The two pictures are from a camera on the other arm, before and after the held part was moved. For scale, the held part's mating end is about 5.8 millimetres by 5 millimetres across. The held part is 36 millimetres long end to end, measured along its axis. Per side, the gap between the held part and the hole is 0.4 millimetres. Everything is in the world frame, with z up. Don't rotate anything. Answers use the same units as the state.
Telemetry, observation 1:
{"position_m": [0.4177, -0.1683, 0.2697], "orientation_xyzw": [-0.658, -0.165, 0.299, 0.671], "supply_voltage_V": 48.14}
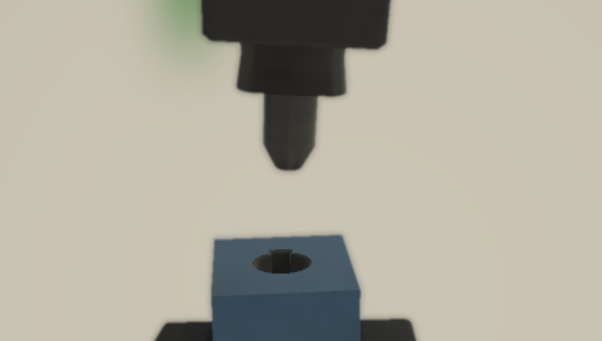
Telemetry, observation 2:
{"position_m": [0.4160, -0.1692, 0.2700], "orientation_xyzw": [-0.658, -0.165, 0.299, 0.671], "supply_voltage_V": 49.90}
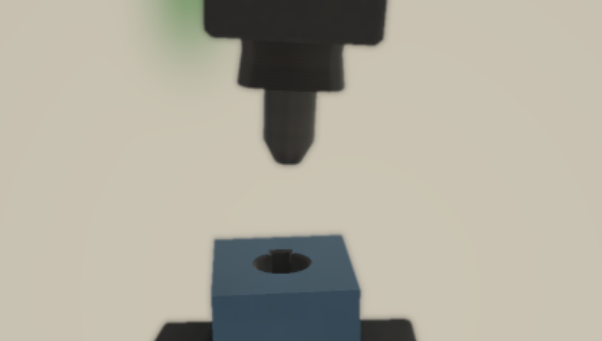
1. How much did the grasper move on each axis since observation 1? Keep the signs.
[-0.0017, -0.0009, 0.0003]
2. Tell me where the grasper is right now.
[0.4160, -0.1692, 0.2700]
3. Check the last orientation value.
[-0.658, -0.165, 0.299, 0.671]
